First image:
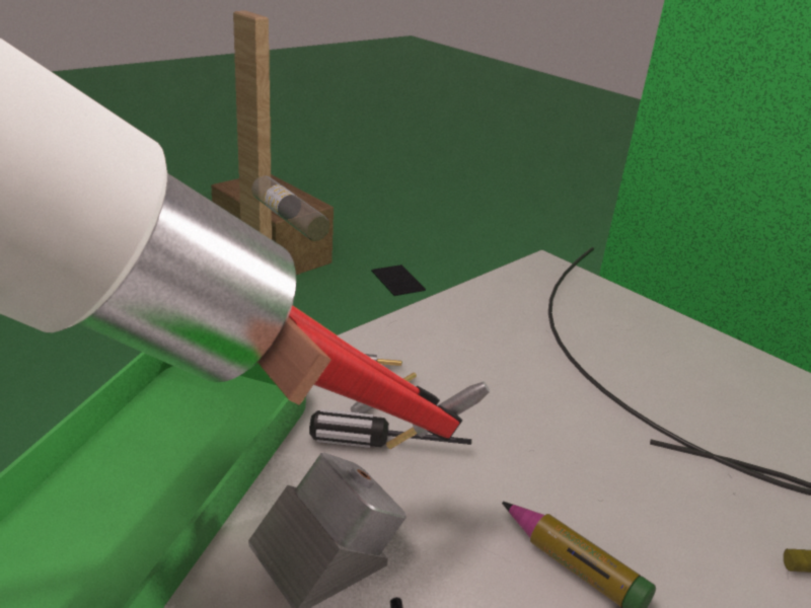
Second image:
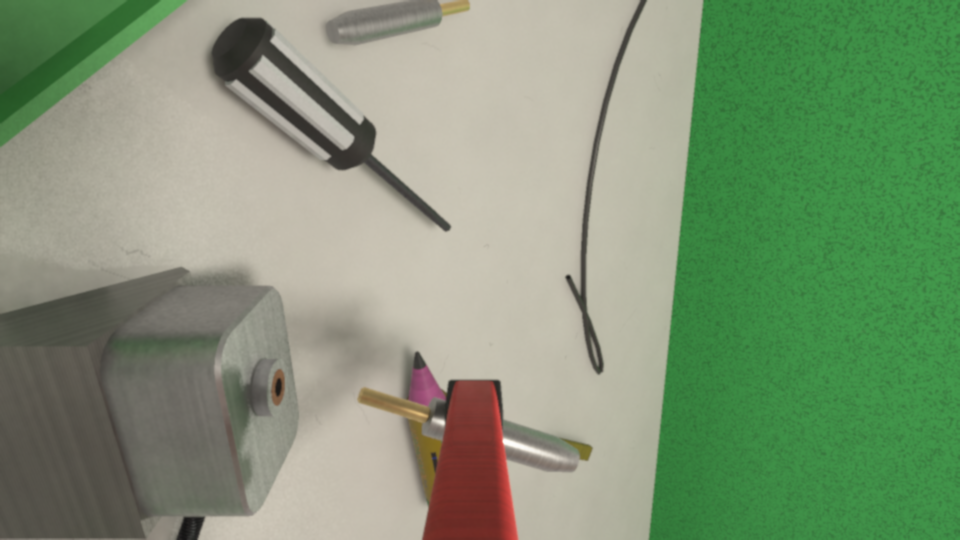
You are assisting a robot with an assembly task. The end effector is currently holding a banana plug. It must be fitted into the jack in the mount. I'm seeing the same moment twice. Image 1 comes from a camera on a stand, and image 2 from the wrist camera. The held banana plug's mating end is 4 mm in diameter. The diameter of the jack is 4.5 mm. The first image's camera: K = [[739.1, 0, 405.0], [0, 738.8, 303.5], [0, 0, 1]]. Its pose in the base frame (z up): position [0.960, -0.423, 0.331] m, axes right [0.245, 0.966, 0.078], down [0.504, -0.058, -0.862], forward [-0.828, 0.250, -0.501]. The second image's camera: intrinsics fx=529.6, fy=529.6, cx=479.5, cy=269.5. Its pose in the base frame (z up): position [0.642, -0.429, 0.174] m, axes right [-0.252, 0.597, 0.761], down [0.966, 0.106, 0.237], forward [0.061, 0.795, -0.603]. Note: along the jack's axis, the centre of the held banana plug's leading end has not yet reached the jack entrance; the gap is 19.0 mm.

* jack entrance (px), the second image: (278,387)
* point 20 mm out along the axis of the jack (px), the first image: (386,442)
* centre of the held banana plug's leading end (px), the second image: (359,394)
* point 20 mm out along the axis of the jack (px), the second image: (362,387)
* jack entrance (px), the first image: (363,474)
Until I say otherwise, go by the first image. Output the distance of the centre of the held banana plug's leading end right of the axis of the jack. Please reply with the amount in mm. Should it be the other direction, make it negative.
1.7
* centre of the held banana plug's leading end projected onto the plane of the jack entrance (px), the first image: (366,477)
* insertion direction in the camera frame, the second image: [-1.00, 0.00, 0.00]
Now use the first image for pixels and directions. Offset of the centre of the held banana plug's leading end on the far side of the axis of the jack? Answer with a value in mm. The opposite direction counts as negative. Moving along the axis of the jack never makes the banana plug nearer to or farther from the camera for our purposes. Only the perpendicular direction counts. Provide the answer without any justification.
-1.1
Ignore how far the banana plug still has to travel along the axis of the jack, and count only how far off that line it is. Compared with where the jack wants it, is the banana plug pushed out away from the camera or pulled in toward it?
Pulled in
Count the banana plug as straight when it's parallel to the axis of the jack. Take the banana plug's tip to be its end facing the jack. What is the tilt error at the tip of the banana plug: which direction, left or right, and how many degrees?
Left, 22°
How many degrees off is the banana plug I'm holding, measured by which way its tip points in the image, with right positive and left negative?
-22°
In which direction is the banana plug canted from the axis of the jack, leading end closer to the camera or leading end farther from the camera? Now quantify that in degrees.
farther, 11°
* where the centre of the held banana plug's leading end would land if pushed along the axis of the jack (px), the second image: (279,394)
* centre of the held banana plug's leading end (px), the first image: (388,446)
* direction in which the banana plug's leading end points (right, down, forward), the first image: [-0.81, 0.53, 0.23]
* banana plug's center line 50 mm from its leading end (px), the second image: (542,451)
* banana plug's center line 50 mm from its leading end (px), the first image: (470,396)
